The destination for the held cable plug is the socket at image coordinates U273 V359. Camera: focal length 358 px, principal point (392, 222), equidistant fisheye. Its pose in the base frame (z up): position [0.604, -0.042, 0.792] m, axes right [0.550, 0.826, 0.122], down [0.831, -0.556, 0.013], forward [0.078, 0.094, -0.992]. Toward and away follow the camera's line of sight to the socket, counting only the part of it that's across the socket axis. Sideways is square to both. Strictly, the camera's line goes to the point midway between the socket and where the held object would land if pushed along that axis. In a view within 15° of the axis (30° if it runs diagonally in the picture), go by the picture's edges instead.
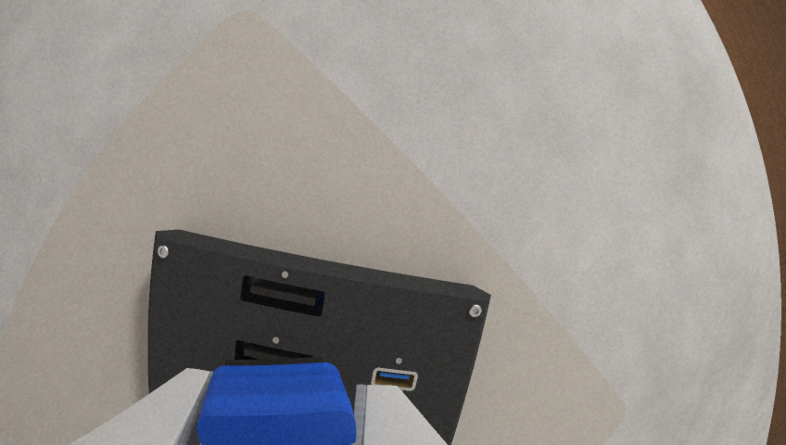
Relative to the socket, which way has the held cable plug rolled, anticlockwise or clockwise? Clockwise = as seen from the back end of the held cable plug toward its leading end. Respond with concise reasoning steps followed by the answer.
Across its leading end, its midline runs from (227, 372) to (324, 369)
Matched to the socket, that would run from (226, 364) to (324, 377)
So it's rolled about 11° anticlockwise
Final answer: Anticlockwise
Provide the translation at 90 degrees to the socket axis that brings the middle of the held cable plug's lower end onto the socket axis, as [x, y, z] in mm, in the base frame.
[1.7, -7.3, 0.0]
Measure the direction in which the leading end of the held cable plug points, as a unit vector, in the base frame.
[-0.14, -0.13, -0.98]
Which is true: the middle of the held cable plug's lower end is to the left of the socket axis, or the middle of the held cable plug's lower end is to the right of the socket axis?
Right
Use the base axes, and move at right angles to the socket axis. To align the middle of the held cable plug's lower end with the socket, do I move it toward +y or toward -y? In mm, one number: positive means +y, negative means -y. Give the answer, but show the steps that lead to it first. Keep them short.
Move to the right ≈ -2.0 mm, along [0.88, 0.47, 0.00]
Move away from the viewer ≈ 7.2 mm, along [0.47, -0.88, 0.00]
y: -2.0 × 0.47 + 7.2 × -0.88 = -7.3 mm
Final answer: -7.3
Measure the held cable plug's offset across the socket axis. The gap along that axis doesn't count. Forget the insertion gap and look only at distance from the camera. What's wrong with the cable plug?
Too close to the camera.
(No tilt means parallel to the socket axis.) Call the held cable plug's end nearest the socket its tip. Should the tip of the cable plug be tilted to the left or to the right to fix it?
The tip should be tilted to the right.
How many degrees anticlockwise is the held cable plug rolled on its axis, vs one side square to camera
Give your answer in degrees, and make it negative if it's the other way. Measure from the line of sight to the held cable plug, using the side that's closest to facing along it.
5
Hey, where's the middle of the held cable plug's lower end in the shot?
(275, 371)
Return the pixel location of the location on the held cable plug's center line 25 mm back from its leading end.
(276, 427)
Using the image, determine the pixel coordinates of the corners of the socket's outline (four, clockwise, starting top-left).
(236, 339), (315, 356), (312, 378), (234, 362)
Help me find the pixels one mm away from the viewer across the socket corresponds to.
2.7
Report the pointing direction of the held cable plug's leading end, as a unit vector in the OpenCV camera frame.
[-0.30, -0.05, 0.95]
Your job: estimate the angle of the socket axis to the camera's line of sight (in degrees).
26°
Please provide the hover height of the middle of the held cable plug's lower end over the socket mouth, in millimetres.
21.1 mm
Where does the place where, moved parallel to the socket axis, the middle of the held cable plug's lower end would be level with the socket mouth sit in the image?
(288, 344)
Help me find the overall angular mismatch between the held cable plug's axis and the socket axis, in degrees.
11°
